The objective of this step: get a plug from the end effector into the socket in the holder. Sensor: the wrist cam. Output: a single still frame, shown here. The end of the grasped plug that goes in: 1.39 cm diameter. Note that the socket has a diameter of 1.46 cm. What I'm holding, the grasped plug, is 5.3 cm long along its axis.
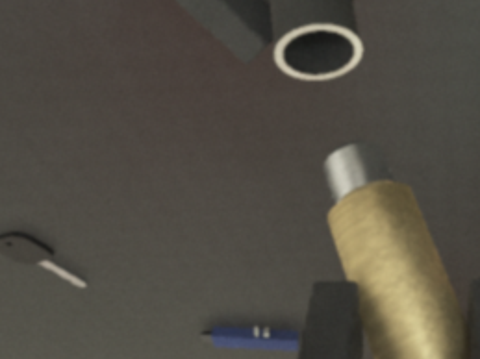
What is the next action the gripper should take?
Tilt the plug's tail end 10 deg to the left, pivoting on its tip. Move the plug 3 mm to the left and 21 mm toward the viewer. Then slide it straight in.
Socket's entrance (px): (319, 53)
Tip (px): (350, 152)
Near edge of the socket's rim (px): (315, 30)
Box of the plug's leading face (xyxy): [329, 139, 370, 163]
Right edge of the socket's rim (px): (355, 49)
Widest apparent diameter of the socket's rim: 73 px
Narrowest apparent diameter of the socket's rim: 45 px
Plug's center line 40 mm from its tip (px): (413, 321)
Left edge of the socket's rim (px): (282, 58)
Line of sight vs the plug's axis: 62 deg
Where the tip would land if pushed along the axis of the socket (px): (343, 106)
